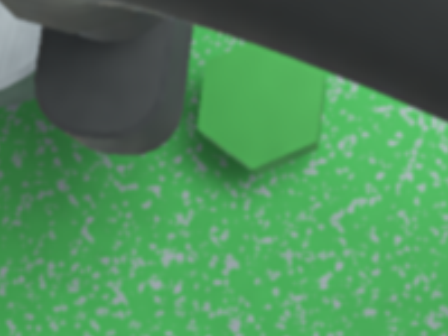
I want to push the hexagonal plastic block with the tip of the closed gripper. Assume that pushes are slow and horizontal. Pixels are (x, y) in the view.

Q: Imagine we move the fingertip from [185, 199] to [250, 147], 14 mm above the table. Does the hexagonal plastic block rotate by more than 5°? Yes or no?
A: Yes
